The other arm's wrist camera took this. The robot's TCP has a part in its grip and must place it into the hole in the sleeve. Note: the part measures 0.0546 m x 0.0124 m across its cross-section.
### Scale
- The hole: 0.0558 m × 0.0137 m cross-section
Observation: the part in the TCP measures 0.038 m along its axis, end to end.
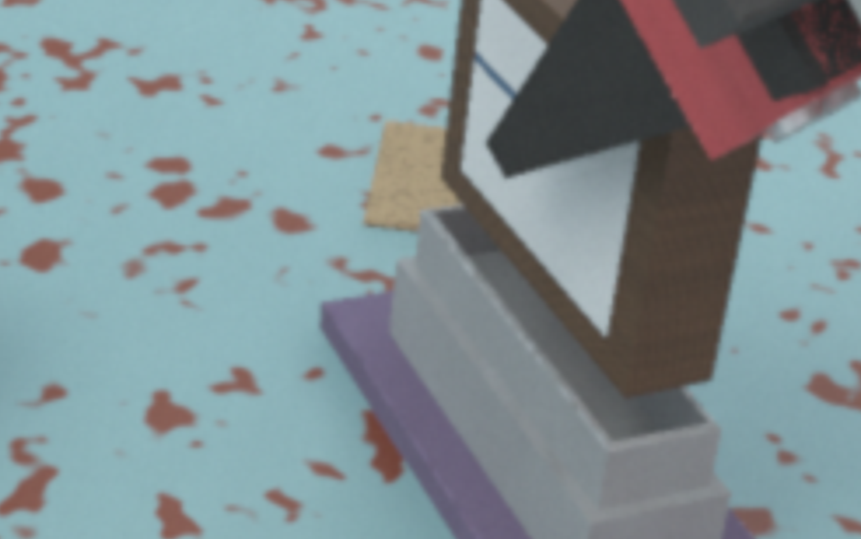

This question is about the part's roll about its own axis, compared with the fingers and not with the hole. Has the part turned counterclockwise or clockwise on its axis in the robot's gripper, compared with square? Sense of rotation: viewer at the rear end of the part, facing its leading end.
Clockwise
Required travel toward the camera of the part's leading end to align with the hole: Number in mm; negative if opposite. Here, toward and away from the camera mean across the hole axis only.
0
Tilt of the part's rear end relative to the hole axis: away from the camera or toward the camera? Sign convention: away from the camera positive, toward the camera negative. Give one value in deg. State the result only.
0
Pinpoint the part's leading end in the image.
(566, 273)
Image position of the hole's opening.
(561, 310)
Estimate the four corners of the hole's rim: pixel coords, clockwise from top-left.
(432, 211), (518, 200), (709, 422), (612, 441)
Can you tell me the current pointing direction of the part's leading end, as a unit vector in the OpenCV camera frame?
[-0.12, 0.85, 0.51]
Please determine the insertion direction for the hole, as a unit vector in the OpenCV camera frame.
[-0.12, 0.85, 0.51]
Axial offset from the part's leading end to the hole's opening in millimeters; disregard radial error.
6 mm
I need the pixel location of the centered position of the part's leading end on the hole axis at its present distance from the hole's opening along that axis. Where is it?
(567, 273)
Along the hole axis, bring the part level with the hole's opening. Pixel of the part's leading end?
(561, 310)
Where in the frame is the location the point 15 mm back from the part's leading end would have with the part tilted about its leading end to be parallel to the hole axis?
(582, 175)
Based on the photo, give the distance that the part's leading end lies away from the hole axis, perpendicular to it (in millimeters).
0 mm
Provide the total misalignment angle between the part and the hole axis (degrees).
0°
